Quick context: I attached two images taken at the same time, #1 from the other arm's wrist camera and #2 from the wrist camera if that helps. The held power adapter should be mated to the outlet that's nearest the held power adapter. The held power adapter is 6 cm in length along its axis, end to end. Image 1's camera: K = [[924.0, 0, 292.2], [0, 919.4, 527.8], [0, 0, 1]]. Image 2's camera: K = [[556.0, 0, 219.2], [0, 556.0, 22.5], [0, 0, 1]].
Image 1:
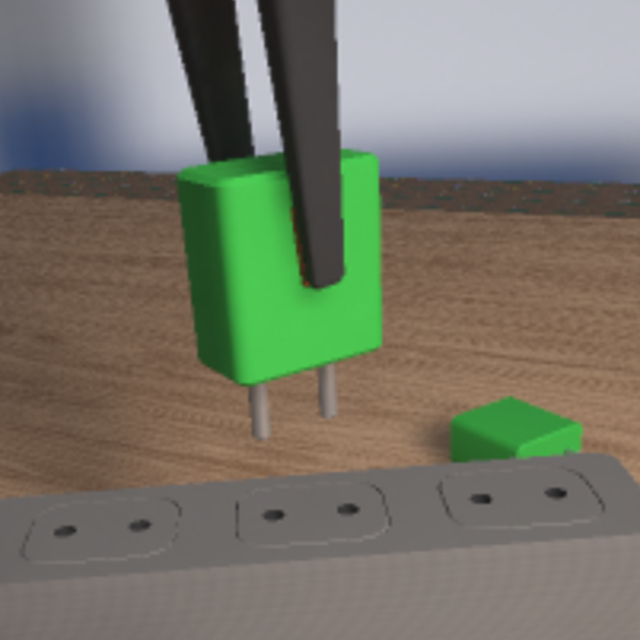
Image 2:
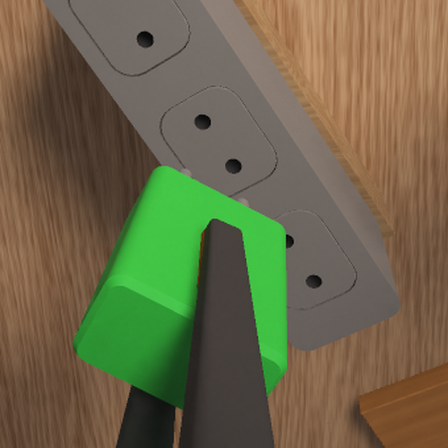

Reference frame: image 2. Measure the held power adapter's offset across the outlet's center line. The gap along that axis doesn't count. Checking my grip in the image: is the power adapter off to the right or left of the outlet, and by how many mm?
Right, 1 mm

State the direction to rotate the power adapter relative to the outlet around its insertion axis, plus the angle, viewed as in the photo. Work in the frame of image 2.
clockwise, 30°

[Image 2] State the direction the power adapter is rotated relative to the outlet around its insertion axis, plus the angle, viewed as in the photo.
counterclockwise, 30°

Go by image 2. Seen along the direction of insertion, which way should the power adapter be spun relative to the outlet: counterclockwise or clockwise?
It should be spun clockwise.

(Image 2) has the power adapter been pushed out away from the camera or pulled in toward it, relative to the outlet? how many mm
pushed out away from the camera, 2 mm

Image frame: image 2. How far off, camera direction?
2 mm too far from the camera.
